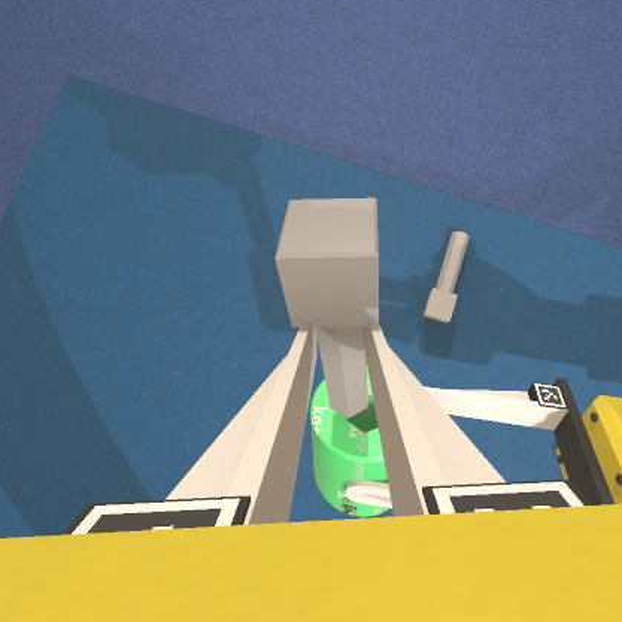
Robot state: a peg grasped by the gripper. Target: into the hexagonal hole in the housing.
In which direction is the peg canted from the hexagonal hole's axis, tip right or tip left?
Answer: Right
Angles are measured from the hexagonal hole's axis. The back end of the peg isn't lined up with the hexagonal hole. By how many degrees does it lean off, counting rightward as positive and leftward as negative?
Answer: -4°
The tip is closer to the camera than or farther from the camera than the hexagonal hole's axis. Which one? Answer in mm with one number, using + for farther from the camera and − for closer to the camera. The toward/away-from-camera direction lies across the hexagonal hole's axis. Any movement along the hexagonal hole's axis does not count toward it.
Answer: -2.0
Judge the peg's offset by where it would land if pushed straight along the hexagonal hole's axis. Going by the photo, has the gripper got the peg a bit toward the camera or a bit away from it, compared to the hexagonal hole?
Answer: A bit toward the camera, 2.0 mm.
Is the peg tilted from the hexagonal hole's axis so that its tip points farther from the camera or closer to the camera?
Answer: Farther
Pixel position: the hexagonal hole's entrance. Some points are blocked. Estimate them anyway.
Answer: (366, 412)
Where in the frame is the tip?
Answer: (349, 399)
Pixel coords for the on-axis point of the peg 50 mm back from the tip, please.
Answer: (342, 334)
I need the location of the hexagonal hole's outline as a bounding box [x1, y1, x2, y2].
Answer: [346, 395, 386, 432]
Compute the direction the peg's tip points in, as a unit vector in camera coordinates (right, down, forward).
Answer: [0.03, 0.70, 0.72]
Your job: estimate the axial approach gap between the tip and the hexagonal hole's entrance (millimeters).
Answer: 12.2 mm
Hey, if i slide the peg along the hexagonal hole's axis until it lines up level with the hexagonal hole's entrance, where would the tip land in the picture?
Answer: (348, 415)
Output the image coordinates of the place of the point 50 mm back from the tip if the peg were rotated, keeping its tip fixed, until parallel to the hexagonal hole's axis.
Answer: (352, 321)
